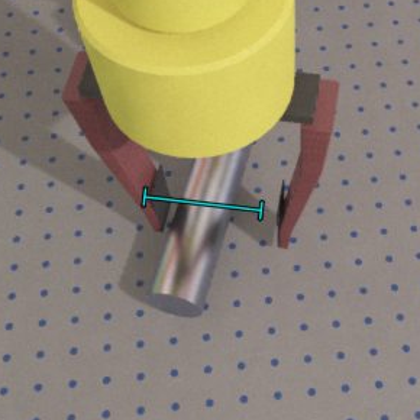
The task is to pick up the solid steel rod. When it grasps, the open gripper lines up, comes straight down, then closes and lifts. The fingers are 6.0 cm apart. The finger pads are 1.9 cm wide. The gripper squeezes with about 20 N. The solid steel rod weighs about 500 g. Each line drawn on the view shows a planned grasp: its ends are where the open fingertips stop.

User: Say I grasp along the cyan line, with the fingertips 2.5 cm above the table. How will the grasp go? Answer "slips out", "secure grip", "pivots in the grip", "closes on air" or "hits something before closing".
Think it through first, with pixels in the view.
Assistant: Open fingertips: [144, 196] and [261, 210]
Way in: clear.
The fingers overlap it by 0.3 cm from their tips.
They meet a corner or a slope.
That's too steep for friction to hold.
Answer: slips out
